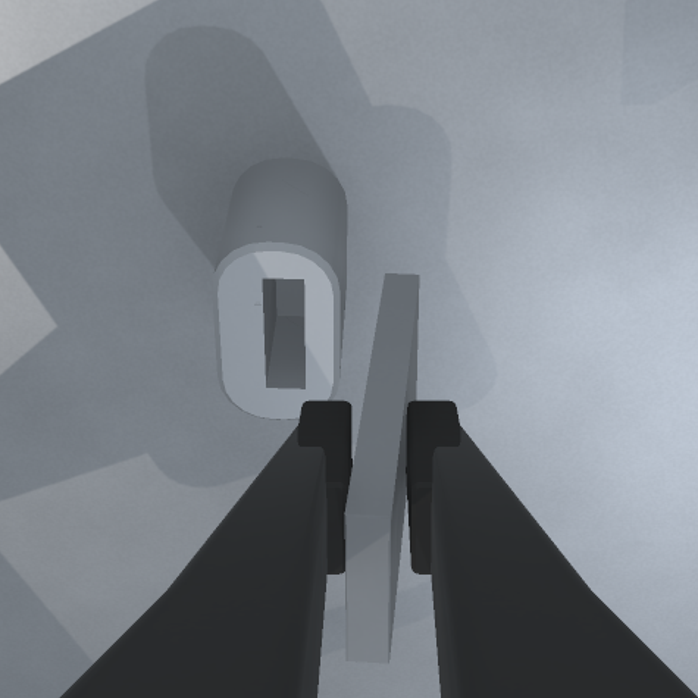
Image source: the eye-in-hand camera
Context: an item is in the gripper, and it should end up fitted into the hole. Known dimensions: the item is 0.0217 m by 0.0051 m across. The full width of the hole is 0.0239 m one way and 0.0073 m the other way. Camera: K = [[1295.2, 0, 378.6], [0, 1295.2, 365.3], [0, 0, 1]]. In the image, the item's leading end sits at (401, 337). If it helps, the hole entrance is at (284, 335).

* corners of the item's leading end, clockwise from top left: (385, 272), (419, 273), (416, 398), (384, 396)
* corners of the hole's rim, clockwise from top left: (262, 278), (304, 279), (305, 389), (266, 387)
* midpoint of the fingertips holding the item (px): (379, 439)
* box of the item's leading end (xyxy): [384, 272, 419, 398]
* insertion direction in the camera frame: [0.02, -0.60, 0.80]
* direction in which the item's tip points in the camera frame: [0.08, -0.51, 0.85]
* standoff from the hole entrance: 27.1 mm
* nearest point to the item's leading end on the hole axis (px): (271, 432)
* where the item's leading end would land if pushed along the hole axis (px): (402, 244)
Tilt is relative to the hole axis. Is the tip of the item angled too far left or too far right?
Too far right
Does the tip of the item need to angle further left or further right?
Further left
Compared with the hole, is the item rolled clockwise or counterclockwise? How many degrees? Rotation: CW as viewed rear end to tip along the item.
counterclockwise, 1°
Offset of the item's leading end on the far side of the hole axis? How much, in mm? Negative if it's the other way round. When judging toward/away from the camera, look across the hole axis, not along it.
-20.9
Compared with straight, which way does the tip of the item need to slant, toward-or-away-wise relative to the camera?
Toward the camera
